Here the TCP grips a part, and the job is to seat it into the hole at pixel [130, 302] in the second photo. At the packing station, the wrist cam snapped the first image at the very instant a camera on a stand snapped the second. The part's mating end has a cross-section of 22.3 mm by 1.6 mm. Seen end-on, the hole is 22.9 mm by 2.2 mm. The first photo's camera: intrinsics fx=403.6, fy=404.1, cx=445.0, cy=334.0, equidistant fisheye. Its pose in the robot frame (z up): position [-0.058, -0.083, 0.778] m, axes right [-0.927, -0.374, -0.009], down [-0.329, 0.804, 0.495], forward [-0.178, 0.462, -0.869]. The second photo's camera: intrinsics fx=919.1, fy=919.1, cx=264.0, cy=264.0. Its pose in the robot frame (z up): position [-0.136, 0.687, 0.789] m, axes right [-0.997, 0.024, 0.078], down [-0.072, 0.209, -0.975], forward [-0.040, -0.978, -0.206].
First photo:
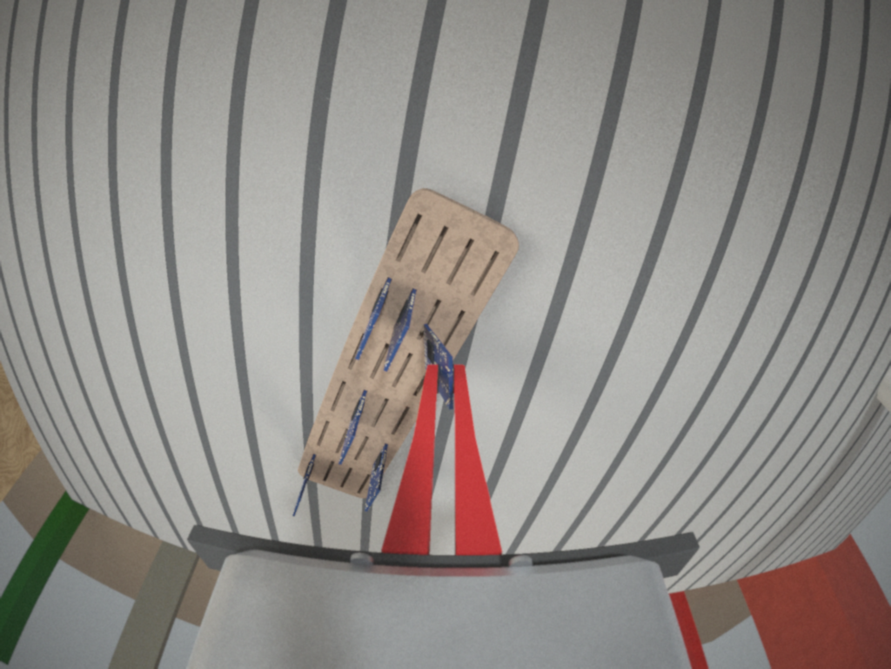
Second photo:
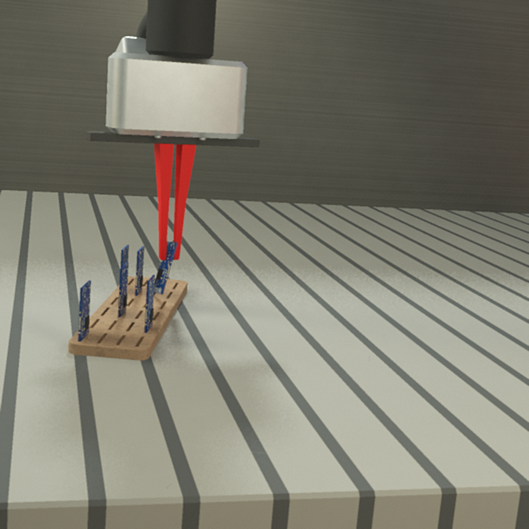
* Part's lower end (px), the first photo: (426, 346)
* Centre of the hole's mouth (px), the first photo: (379, 361)
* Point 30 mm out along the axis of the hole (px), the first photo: (369, 400)
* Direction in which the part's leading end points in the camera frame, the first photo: [-0.28, -0.32, 0.90]
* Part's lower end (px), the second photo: (157, 293)
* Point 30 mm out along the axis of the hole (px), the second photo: (132, 262)
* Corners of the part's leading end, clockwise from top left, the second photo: (151, 291), (160, 294), (162, 294), (153, 292)
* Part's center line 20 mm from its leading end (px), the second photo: (164, 267)
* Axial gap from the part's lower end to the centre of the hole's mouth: 3.5 mm
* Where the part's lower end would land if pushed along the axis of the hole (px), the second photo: (156, 297)
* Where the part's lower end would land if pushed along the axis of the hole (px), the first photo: (426, 342)

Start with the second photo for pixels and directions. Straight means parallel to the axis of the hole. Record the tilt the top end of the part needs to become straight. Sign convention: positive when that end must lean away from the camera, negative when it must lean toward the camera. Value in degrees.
-14°

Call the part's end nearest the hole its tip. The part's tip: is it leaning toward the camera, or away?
toward

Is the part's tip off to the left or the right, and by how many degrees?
The left, 13°

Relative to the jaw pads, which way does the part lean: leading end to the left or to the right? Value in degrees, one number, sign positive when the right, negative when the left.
-17

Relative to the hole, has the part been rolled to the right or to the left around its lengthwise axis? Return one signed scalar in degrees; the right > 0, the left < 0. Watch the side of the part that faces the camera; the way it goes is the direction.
26

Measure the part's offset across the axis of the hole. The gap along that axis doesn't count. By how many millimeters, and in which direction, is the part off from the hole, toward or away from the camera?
17.2 mm away from the camera

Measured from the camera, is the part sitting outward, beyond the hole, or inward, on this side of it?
Outward

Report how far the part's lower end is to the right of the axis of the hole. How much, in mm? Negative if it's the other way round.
19.2

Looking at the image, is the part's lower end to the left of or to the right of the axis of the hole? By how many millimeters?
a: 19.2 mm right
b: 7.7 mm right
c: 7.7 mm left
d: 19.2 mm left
a

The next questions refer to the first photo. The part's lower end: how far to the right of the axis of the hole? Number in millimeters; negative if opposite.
20.5

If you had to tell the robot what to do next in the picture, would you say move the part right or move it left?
I'd say move it left.

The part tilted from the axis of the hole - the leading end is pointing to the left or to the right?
Left
